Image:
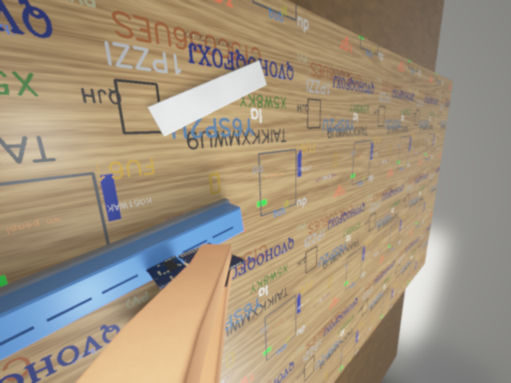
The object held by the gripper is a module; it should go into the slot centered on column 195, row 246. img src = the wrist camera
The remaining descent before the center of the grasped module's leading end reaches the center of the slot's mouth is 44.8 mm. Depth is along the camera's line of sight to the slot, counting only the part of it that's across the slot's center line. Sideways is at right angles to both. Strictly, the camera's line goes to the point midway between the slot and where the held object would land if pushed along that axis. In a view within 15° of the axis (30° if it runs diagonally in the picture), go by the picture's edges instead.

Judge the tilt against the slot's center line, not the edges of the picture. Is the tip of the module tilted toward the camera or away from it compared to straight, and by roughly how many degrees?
Toward the camera, 4.4°

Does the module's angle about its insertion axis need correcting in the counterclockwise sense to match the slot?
Yes.

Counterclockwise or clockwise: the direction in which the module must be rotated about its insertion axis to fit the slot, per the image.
counterclockwise

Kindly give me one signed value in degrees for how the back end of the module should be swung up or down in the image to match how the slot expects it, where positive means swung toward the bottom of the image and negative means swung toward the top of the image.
+4.6°

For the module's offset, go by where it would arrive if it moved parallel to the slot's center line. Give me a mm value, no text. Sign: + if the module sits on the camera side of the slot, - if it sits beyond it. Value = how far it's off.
29.7

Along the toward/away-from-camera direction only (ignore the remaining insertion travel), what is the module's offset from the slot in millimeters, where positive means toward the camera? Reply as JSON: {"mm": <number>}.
{"mm": 29.7}
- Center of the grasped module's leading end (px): (194, 249)
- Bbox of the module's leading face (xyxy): [177, 242, 209, 257]
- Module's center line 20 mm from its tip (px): (212, 260)
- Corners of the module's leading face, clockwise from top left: (177, 255), (208, 242), (209, 244), (178, 257)
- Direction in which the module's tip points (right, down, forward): [-0.73, -0.14, 0.66]
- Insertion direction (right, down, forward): [-0.65, -0.16, 0.74]
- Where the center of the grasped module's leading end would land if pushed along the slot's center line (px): (168, 230)
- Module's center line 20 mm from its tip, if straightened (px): (209, 261)
